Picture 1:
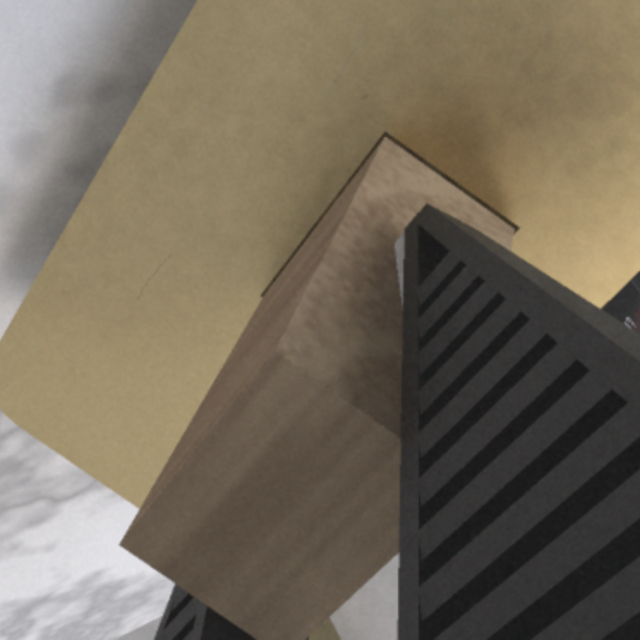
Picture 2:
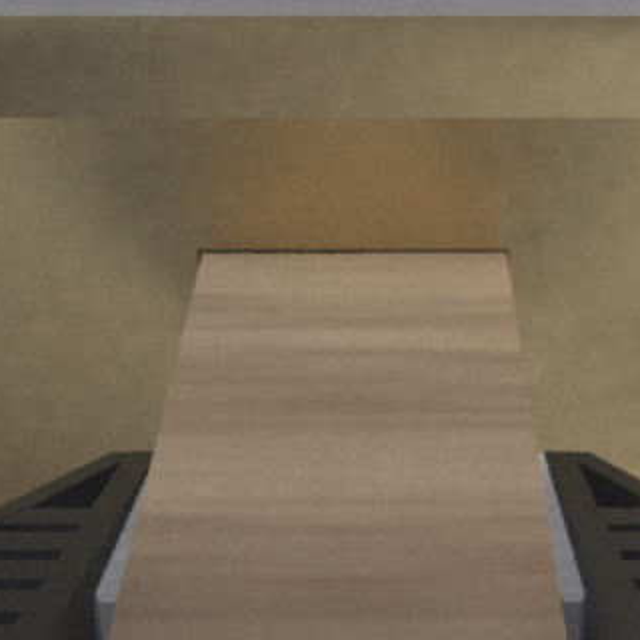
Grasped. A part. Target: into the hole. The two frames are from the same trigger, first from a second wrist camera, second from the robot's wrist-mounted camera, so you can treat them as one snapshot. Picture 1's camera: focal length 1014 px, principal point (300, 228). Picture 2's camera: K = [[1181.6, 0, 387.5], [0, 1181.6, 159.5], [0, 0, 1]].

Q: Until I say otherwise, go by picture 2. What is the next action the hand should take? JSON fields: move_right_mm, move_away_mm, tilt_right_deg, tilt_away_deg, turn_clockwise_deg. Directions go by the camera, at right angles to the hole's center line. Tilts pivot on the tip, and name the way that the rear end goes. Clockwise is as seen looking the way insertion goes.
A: {"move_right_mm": -0.1, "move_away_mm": 0.0, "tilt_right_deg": 0, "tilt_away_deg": 0, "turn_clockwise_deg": 0}
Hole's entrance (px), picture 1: (383, 263)
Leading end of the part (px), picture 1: (382, 264)
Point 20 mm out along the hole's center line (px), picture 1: (354, 336)
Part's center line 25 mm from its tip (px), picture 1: (344, 358)
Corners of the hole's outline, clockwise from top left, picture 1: (385, 130), (520, 227), (381, 380), (259, 295)
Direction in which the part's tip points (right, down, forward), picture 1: [0.26, -0.44, 0.86]
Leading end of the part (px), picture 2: (355, 333)
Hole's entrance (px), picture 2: (354, 332)
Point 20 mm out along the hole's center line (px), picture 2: (349, 454)
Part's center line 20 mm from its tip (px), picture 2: (351, 455)
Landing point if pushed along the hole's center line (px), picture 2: (355, 332)
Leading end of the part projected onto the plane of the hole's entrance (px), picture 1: (382, 264)
